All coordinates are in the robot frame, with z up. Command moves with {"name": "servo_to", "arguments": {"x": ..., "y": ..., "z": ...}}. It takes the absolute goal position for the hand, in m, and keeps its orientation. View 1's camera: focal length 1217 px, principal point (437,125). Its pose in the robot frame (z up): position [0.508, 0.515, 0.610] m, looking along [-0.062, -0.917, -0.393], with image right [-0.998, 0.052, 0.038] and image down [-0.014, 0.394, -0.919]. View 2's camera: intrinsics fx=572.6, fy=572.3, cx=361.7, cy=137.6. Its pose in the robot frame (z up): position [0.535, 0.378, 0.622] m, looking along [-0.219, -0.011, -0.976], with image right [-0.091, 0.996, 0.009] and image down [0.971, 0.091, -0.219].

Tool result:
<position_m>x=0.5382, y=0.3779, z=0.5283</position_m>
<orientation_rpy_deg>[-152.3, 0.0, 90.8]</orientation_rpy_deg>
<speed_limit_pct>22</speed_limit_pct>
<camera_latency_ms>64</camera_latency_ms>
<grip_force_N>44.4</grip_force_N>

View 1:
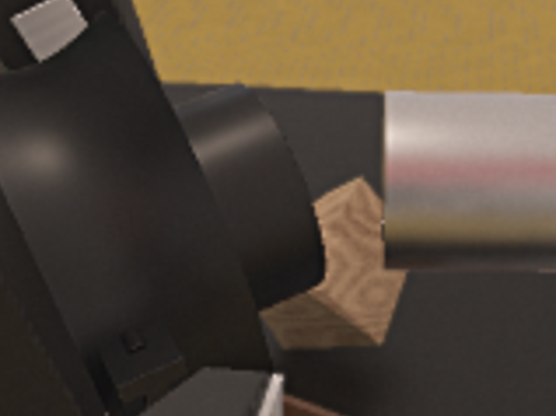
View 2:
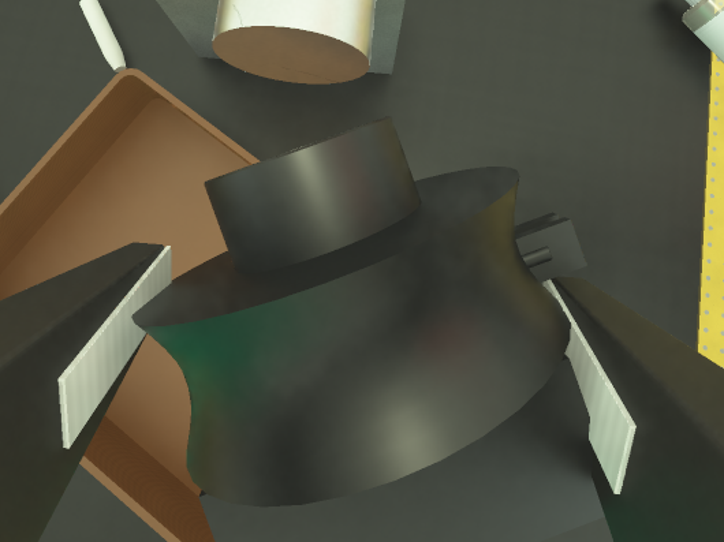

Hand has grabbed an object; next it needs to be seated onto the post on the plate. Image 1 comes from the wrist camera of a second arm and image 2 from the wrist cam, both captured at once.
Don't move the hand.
{"name": "servo_to", "arguments": {"x": 0.5382, "y": 0.3779, "z": 0.5283}}
